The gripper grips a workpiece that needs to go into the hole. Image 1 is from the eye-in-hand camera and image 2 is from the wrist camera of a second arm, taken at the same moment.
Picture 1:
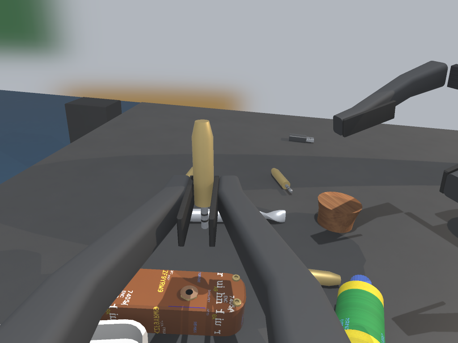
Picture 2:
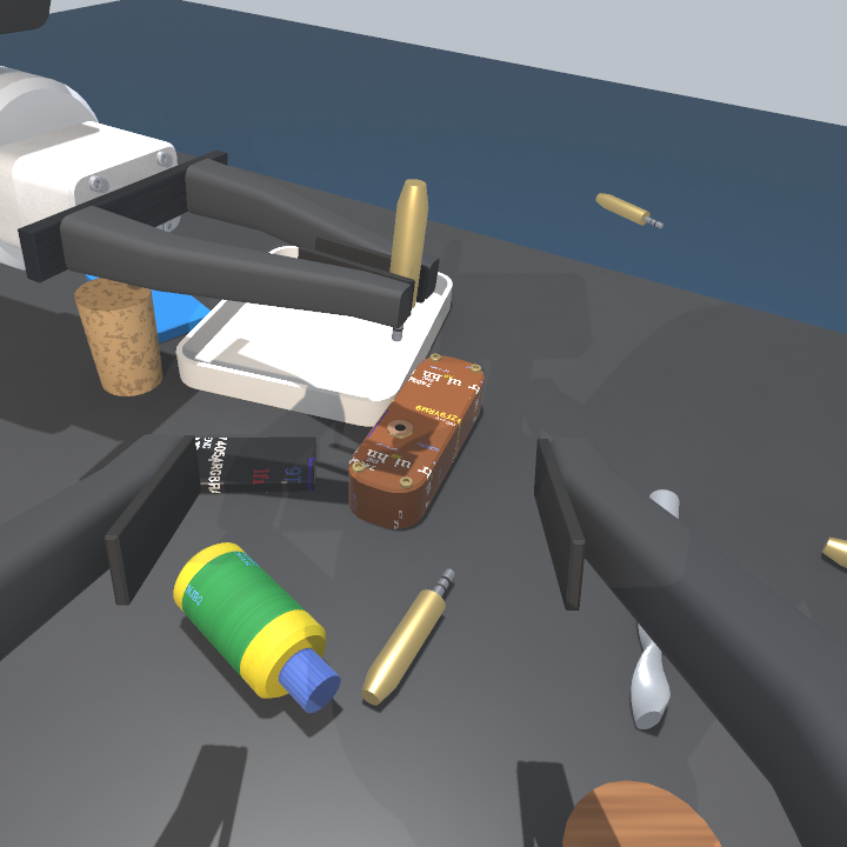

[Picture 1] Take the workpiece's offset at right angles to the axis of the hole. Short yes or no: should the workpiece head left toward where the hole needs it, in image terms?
Yes
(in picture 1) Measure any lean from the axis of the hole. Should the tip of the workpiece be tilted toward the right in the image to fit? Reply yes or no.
no
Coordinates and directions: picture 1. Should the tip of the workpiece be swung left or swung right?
It should be swung left.
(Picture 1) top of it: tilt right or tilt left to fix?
right
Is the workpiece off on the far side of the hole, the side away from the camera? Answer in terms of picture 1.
No
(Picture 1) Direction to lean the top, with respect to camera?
Toward the camera.
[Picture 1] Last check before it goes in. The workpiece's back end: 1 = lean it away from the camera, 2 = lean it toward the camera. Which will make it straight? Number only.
2
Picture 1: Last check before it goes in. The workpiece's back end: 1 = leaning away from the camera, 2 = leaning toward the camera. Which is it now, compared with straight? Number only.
1
